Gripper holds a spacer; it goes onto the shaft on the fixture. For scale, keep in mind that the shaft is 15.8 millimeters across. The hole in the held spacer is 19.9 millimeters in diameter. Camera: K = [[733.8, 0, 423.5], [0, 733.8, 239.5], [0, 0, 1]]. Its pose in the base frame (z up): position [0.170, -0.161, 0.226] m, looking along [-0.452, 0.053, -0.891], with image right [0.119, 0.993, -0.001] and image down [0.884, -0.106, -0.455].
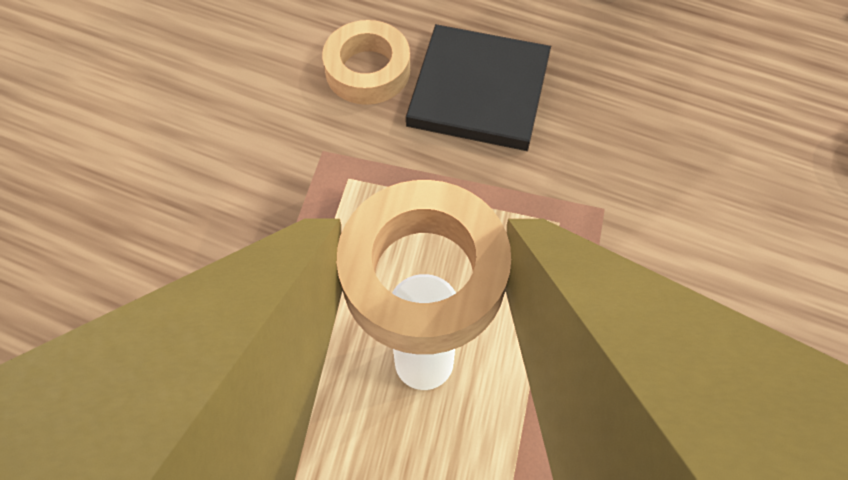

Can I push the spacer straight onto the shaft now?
Yes. It's lined up and straight, so push it straight on.

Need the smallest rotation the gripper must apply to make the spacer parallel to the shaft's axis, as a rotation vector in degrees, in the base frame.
[0, 0, 0]

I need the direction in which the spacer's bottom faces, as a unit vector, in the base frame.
[0.00, 0.00, -1.00]
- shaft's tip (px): (423, 304)
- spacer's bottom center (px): (424, 276)
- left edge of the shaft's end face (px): (393, 304)
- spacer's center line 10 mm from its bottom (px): (423, 255)
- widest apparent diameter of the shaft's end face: 61 px
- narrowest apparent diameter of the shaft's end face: 57 px
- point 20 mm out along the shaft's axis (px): (423, 266)
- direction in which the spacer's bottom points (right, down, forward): [0.00, 0.45, 0.89]
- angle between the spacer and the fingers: 42.4 degrees

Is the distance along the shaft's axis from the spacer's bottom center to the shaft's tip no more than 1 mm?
no
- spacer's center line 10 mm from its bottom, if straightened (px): (424, 255)
